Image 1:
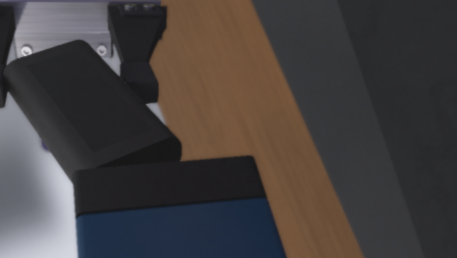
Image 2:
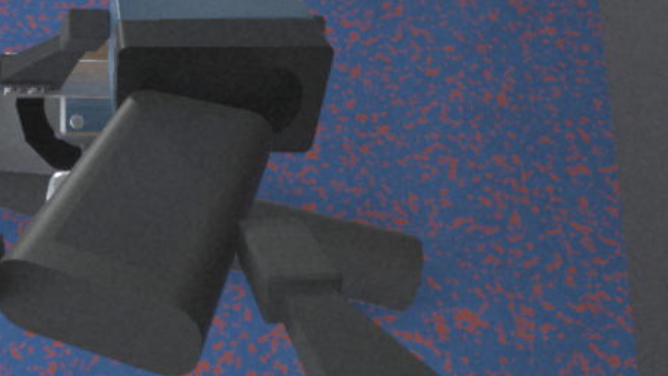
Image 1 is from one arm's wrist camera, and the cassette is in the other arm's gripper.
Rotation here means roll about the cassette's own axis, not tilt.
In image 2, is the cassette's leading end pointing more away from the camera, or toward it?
away
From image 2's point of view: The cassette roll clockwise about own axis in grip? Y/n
yes
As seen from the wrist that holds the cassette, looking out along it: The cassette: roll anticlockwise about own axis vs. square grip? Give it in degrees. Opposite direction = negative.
-5
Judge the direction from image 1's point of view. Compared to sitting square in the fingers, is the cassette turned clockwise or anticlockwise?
anticlockwise
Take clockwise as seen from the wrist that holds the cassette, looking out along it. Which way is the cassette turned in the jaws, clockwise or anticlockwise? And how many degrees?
clockwise, 5°
